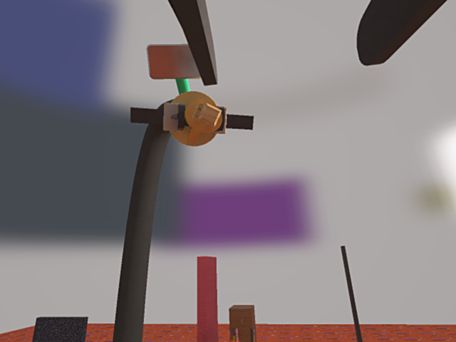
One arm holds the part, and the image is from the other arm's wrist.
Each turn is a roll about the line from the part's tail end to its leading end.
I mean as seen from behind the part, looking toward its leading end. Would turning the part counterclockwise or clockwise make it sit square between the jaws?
Clockwise
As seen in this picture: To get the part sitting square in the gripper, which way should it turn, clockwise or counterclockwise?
Counterclockwise
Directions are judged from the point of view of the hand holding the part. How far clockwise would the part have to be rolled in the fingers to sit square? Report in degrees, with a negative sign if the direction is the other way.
+21
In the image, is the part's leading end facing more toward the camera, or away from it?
Toward
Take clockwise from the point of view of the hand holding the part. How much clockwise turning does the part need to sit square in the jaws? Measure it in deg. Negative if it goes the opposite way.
+21
